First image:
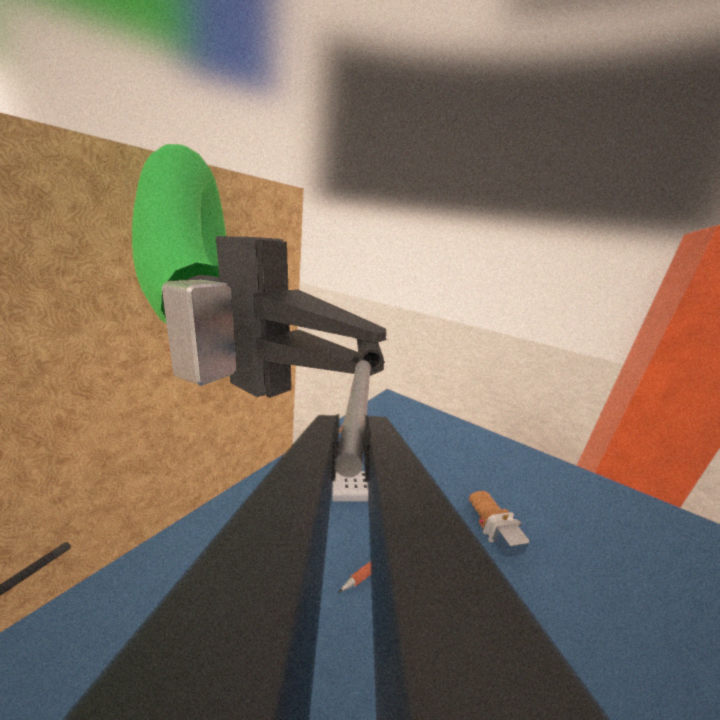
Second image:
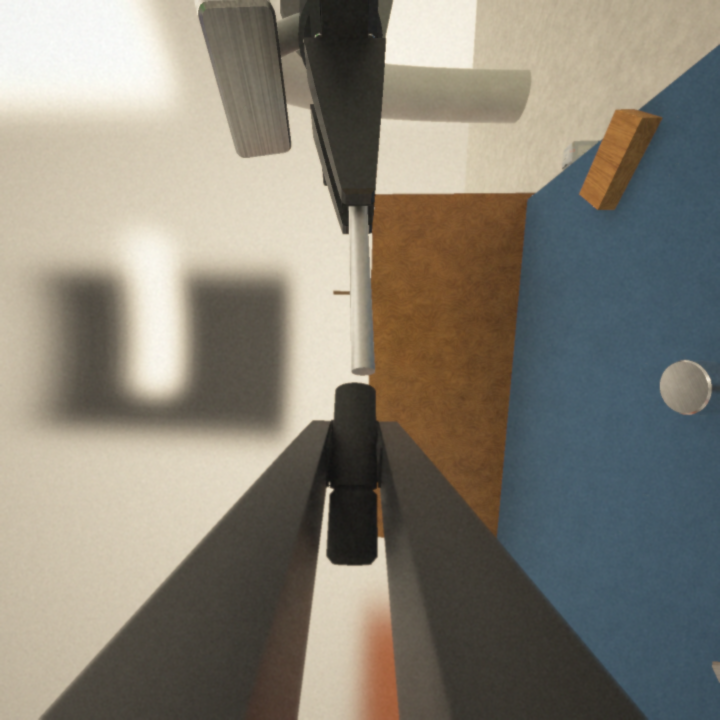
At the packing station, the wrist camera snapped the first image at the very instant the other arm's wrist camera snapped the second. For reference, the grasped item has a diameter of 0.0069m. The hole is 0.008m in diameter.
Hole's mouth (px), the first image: (371, 360)
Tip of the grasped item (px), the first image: (363, 367)
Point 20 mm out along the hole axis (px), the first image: (375, 376)
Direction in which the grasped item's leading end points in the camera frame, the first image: [0.06, -0.29, 0.96]
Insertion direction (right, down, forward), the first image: [-0.04, -0.33, 0.94]
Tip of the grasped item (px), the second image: (363, 371)
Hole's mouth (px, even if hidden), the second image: (355, 390)
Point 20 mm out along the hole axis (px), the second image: (356, 333)
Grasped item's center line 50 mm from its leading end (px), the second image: (359, 238)
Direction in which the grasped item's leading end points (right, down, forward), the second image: [0.03, 0.92, -0.39]
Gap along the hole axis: 0.0040 m
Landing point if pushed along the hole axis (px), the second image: (363, 384)
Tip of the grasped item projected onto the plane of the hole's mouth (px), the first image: (362, 364)
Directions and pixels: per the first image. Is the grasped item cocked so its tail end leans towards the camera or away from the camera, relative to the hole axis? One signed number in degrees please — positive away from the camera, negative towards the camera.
-3.6
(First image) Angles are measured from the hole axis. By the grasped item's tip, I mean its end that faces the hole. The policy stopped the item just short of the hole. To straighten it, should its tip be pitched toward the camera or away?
Its tip should be pitched toward the camera.
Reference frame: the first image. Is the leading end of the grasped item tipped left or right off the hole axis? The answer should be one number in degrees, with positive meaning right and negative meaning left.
+5.2
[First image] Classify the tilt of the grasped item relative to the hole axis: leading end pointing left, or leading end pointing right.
Right
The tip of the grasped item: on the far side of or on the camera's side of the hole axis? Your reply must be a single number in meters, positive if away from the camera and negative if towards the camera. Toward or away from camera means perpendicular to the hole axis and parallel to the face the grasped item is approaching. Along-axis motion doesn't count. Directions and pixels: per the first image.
+0.0011
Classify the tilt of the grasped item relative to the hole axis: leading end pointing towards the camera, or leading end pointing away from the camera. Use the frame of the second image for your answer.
Away
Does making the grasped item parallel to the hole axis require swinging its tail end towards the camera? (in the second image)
No
